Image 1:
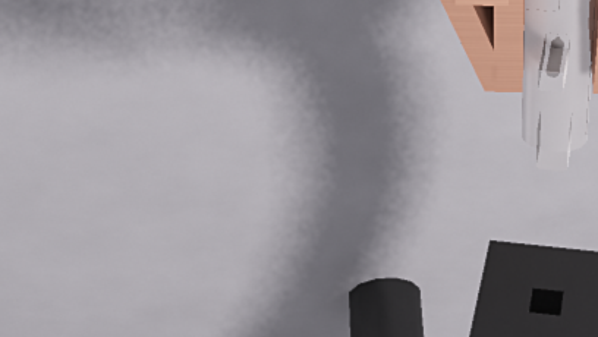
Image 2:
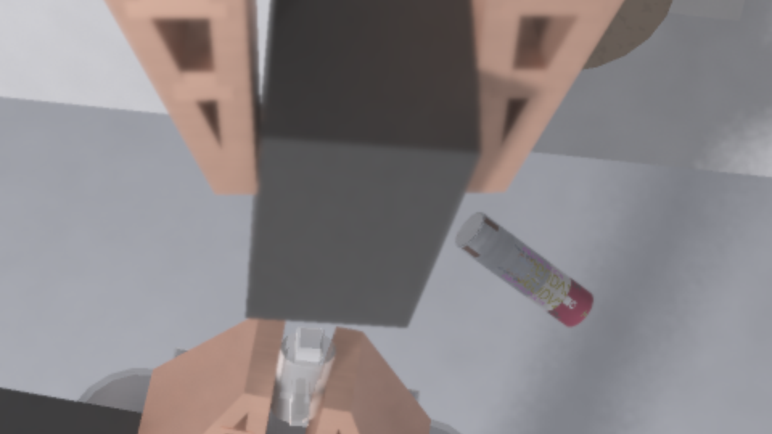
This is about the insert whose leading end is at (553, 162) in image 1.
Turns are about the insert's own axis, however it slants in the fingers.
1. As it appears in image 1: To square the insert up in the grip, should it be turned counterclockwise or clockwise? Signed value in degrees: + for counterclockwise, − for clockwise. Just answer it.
7
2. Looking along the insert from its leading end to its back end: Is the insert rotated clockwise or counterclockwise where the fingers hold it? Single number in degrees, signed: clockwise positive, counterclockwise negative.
-7
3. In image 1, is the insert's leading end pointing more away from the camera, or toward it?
Away
